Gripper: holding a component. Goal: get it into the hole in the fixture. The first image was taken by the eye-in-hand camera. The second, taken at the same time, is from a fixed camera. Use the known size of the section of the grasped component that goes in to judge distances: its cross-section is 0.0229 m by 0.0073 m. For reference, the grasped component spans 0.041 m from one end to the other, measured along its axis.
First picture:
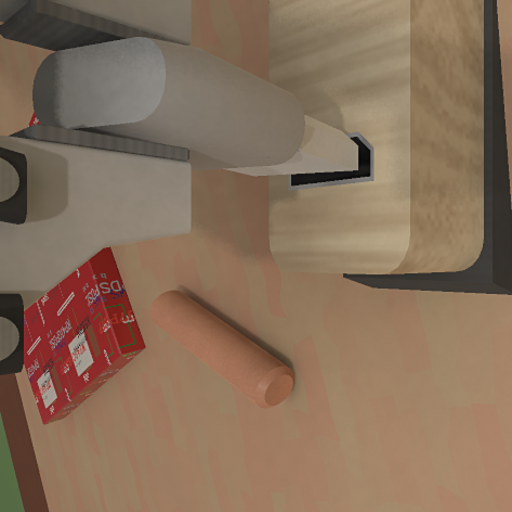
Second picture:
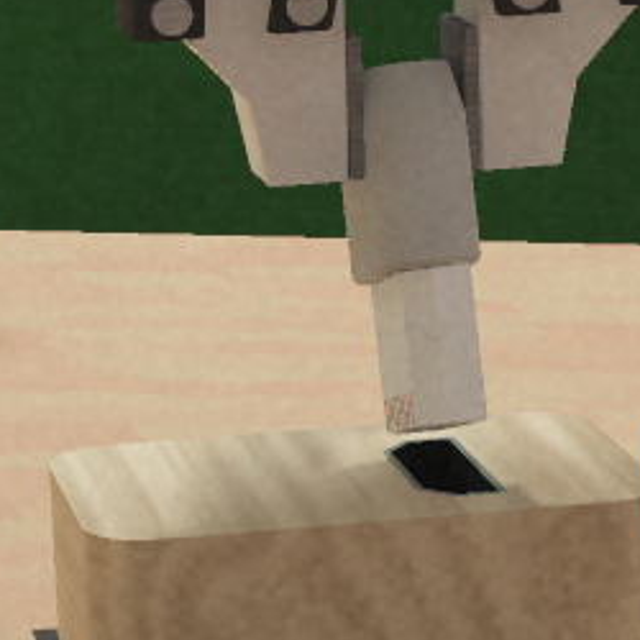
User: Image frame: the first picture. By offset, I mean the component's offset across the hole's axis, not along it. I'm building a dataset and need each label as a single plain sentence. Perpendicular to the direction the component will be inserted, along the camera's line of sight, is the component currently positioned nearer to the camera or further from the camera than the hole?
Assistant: It is positioned further from the camera.

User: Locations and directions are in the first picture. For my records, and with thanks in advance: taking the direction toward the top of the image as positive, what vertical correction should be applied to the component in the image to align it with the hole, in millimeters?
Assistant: -1 mm

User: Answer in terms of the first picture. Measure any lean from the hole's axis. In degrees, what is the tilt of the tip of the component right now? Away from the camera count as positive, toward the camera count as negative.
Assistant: +16°

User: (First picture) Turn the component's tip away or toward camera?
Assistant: toward

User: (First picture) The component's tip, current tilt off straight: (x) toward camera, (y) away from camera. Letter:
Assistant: y

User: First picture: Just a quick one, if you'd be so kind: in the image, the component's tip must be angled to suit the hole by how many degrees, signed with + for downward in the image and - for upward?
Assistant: -5°

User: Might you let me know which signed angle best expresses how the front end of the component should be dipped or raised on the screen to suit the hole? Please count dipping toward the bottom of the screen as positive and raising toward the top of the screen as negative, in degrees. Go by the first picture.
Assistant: -5°

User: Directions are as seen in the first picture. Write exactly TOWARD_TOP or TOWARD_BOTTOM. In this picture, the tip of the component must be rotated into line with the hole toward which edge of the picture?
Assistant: TOWARD_TOP
